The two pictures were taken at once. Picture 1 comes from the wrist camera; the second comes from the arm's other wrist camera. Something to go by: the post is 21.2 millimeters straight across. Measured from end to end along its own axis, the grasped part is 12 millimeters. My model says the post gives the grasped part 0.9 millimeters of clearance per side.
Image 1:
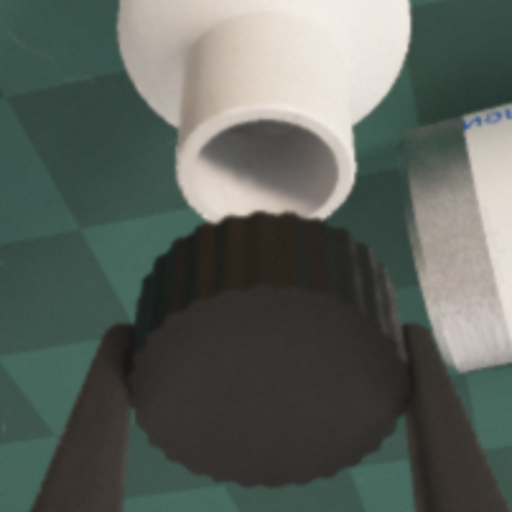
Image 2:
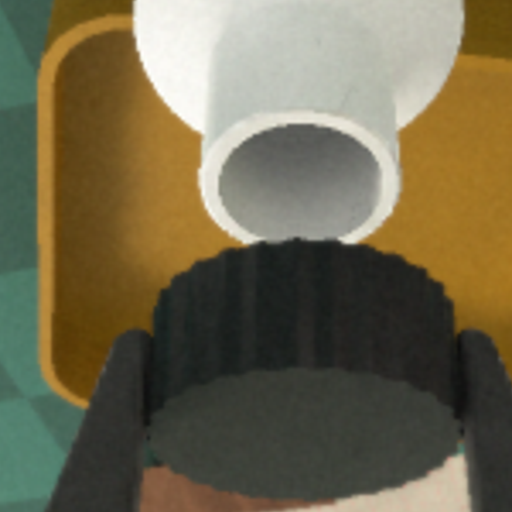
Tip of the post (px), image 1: [265, 175]
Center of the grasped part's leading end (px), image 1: [266, 317]
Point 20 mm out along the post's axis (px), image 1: [267, 304]
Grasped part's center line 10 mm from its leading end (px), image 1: [268, 380]
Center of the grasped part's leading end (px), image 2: [303, 322]
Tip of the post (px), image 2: [300, 187]
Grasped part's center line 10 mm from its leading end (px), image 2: [303, 419]
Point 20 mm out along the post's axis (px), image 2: [302, 334]
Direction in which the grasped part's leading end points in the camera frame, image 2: [0.01, -0.87, 0.49]
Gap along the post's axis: 20.2 mm
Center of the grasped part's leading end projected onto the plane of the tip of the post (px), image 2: [301, 173]
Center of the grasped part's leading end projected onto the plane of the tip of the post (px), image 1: [264, 187]
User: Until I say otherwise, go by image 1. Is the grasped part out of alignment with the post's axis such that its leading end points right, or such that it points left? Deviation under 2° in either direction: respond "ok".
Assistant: ok
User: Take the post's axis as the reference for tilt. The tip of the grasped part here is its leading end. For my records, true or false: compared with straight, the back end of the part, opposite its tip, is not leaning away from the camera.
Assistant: True
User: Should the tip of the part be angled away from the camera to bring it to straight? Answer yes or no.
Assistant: no
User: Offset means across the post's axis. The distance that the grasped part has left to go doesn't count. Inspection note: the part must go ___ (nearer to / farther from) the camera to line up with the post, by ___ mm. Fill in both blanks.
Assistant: Nearer to, 2.0 mm
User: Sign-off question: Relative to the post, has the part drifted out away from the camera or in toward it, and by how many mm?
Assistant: Out away from the camera, 2.0 mm
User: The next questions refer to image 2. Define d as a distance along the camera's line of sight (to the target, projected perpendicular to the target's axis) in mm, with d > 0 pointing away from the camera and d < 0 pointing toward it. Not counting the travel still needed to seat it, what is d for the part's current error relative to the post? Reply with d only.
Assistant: -2.0
